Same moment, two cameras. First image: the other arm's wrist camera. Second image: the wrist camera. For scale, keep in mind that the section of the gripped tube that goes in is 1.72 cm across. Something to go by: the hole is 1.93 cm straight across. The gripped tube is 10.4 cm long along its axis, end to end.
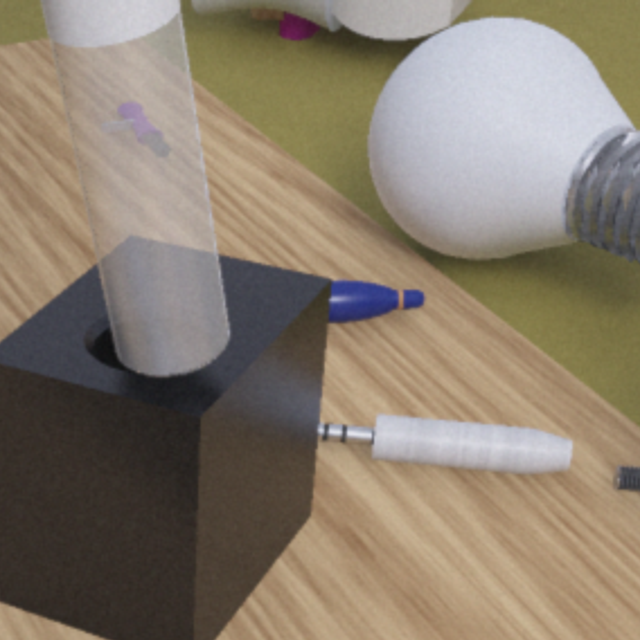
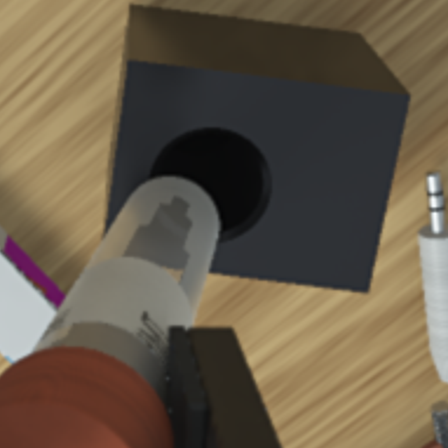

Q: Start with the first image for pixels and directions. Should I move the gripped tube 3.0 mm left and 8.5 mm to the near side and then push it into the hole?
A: No. That move goes the wrong way. Swing the gripped tube's rear end 10° right and 5° to the far side, pivoting on its tip. Shift the gripped tube 3.0 mm left and 8.5 mm to the far side. Then slide it straight in.
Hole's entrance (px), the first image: (154, 339)
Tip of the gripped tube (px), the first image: (173, 346)
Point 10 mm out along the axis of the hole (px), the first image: (154, 281)
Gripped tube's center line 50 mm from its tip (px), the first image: (115, 28)
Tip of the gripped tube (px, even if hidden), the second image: (170, 223)
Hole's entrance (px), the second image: (209, 186)
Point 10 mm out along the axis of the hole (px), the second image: (213, 207)
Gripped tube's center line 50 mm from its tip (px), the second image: (129, 315)
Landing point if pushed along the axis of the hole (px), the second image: (170, 216)
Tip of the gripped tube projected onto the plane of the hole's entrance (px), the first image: (173, 366)
